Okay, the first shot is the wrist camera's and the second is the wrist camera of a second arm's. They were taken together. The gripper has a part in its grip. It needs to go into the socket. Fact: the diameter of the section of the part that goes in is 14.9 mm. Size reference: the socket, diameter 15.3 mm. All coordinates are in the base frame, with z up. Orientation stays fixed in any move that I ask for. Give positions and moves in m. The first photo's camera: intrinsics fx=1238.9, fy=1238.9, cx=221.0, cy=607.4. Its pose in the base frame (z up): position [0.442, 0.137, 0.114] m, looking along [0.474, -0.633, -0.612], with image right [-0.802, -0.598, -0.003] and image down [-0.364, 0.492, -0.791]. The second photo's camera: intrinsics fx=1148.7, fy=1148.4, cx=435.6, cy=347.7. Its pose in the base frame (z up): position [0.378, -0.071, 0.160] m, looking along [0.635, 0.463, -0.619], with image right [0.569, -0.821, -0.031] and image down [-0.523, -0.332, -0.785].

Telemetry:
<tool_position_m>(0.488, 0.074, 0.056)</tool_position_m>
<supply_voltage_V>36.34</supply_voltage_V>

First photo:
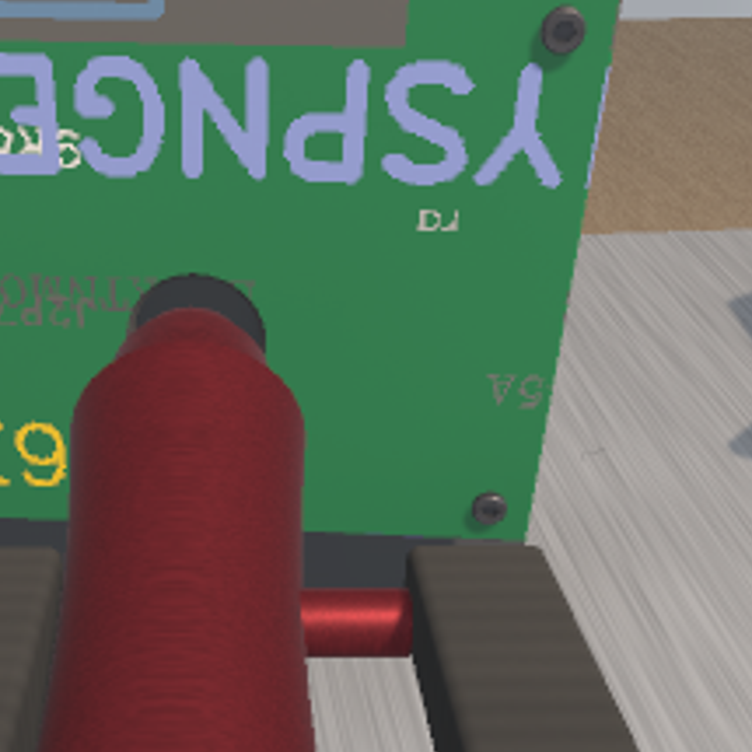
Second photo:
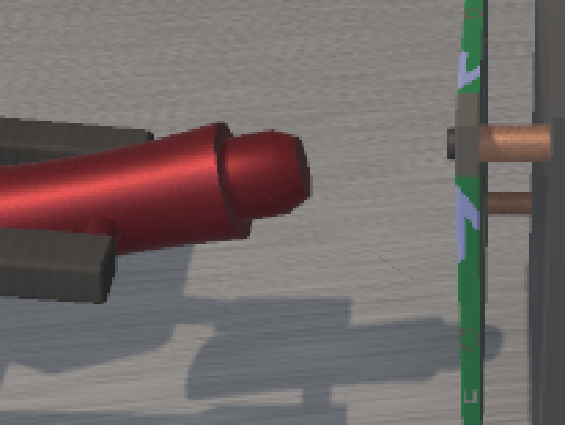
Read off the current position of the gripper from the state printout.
(0.488, 0.074, 0.056)
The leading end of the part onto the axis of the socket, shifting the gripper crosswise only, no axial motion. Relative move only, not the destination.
(0.002, 0.001, -0.012)
